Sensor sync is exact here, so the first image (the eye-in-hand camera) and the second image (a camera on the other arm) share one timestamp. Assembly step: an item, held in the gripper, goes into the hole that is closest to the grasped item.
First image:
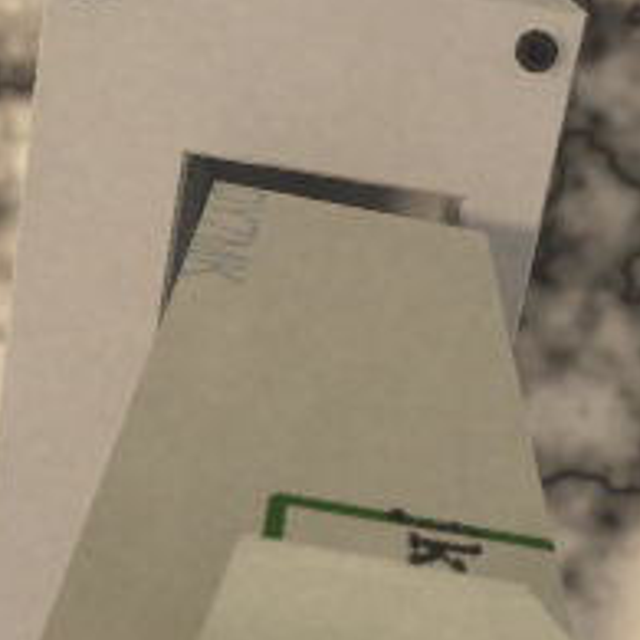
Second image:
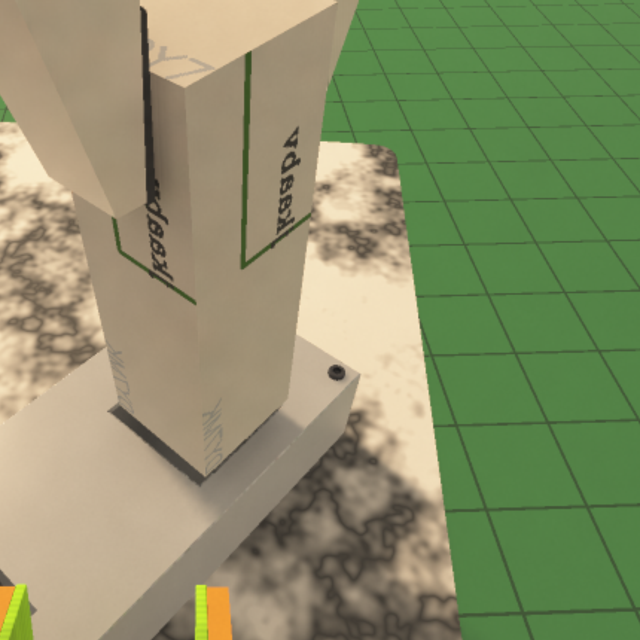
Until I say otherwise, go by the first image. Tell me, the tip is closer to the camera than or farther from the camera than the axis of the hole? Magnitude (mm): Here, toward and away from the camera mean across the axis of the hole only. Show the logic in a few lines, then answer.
The first image: tip at (325, 330), hole at (303, 306)
The second image: tip at (203, 401), hole at (195, 408)
Let g be the gap along the axis, d the offset away from the first image's camera, and s the offset to the right in the first image
s ≈ 3.1 mm
In the first image it looks 2.7 mm out along the axis: 0.38 g + 0.93 d - 0.02 s = 2.7
In the second image it looks 1.8 mm out along the axis: 0.59 g - 0.62 d - 0.52 s = 1.8
Solving: g = 6.2 mm, d = 0.4 mm
Final answer: farther, 0.4 mm
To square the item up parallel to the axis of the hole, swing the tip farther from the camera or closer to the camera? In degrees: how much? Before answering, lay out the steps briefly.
If it were straight, the item would be seen about 23° from end-on
It's seen about 25° from end-on
Its back end leans 25 - 23 = 2° farther from the camera, so its tip points closer to the camera
Final answer: farther, 2 degrees
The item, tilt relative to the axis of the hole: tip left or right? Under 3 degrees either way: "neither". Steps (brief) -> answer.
Tip at (325, 330)
30 mm back along its center line: (314, 453)
If it were straight, that would be at (316, 443)
The difference has a component of 1.2 px left
At about 9.55 px/mm, that's 1.2 / 9.55 = 0.1 mm
Its back end leans asin(0.1 / 30) = 0° that way
Final answer: neither
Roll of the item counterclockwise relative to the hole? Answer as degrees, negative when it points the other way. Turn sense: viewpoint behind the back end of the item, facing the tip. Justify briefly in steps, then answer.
Across its tip, its midline runs from (193, 306) to (456, 354)
Matched to the hole, that would run from (192, 308) to (457, 352)
So it's rolled about 1° clockwise
Final answer: -1
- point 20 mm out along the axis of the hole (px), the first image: (295, 370)
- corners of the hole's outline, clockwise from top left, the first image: (188, 154), (463, 201), (412, 448), (151, 407)
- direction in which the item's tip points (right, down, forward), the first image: [-0.01, -0.30, 0.95]
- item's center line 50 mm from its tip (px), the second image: (197, 274)
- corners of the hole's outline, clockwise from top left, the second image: (110, 411), (193, 344), (281, 405), (199, 484)
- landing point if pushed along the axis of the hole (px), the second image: (203, 414)
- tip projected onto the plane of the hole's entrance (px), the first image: (327, 311)
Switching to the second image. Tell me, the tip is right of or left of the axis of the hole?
right
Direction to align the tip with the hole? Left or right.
left
